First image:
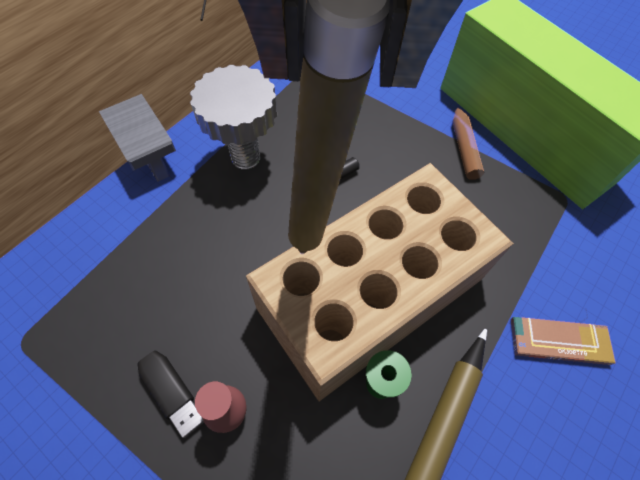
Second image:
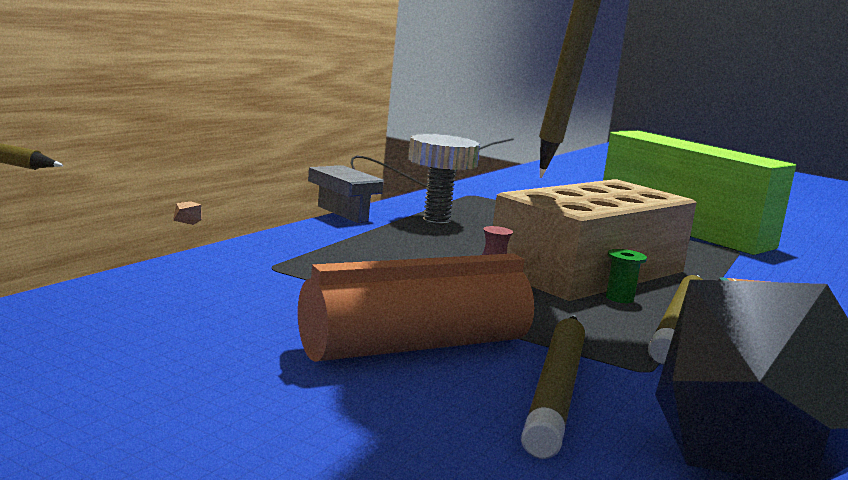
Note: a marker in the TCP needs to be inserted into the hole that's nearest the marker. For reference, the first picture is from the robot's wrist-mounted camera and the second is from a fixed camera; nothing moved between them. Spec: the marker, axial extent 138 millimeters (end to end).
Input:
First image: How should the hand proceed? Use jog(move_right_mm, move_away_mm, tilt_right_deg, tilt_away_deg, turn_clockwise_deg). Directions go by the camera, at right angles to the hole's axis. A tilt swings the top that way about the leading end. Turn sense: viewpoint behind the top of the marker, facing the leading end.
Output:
jog(-0.8, -8.1, -4, 8, 0)
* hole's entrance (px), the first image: (301, 277)
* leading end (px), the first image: (302, 253)
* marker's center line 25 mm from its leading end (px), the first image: (305, 234)
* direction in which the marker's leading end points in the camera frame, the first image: [-0.09, 0.35, 0.93]
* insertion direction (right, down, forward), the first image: [-0.02, 0.48, 0.88]
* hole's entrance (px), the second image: (541, 195)
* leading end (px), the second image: (540, 177)
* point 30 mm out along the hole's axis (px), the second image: (548, 144)
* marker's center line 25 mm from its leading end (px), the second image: (551, 137)
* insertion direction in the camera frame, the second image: [-0.10, 0.96, 0.27]
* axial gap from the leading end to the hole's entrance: 9 mm
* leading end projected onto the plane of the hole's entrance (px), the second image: (538, 192)
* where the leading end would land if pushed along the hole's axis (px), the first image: (302, 261)

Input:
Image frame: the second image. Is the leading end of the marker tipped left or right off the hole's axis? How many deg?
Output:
7 degrees left

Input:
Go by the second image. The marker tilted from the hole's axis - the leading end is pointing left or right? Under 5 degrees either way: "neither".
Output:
left

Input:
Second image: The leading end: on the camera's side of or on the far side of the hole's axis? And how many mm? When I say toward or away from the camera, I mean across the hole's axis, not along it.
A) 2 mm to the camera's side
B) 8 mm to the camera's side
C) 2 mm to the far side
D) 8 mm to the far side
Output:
D

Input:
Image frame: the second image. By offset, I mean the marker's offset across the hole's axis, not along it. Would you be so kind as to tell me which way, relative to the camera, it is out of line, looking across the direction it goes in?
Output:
Away from the camera
